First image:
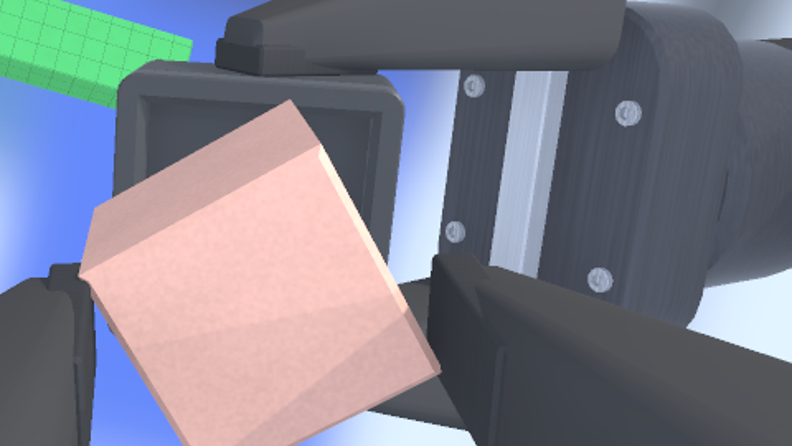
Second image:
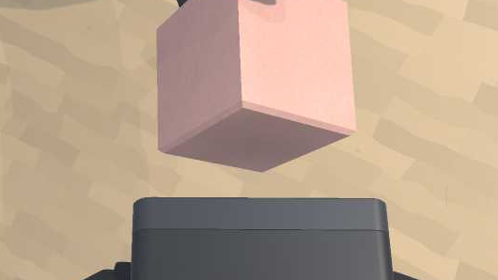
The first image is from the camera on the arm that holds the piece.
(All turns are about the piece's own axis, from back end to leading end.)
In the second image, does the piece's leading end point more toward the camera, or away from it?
Toward

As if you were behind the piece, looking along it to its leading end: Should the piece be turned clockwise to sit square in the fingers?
Yes

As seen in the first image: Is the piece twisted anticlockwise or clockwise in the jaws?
Anticlockwise

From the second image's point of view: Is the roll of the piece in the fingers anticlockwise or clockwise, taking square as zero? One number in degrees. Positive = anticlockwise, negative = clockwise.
-28
